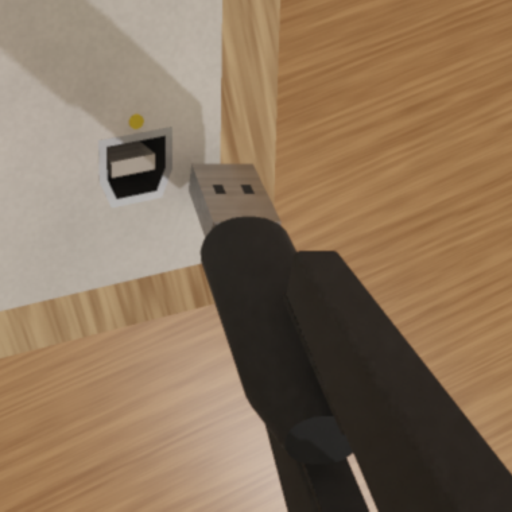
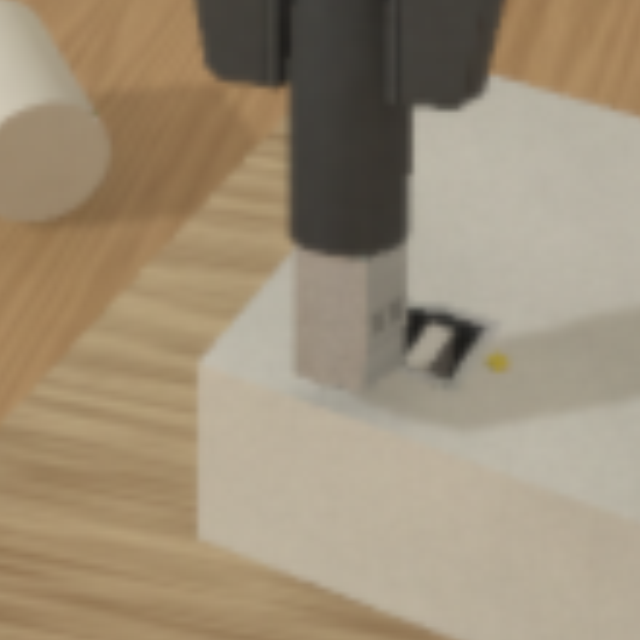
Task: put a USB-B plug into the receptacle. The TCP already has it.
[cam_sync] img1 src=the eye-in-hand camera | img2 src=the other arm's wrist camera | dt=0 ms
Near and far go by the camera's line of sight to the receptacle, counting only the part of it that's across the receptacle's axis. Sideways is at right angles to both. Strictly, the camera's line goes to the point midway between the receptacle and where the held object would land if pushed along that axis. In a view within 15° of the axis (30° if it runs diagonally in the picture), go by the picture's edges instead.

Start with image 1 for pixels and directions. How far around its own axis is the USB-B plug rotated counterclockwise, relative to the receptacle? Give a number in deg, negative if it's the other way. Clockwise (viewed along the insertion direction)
-1
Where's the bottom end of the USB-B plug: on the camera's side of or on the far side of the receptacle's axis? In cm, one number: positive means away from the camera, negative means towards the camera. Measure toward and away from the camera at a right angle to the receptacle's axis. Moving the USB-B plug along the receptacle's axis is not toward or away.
0.97
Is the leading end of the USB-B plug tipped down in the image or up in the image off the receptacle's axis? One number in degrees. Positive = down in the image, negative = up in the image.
-20
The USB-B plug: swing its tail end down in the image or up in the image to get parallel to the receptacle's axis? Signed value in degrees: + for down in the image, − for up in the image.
-20
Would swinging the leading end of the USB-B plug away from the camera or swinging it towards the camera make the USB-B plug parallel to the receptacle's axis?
towards
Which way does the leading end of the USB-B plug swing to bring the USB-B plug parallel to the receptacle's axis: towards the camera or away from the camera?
towards
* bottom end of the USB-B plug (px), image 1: [218, 184]
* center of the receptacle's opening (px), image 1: [136, 168]
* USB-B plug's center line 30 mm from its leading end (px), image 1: [295, 372]
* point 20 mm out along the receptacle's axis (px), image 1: [221, 244]
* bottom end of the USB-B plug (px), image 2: [346, 372]
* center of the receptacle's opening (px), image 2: [428, 340]
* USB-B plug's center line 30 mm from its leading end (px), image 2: [352, 30]
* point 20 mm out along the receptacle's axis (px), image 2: [443, 158]
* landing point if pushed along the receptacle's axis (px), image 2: [345, 398]
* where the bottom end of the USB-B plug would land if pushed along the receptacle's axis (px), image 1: [206, 175]
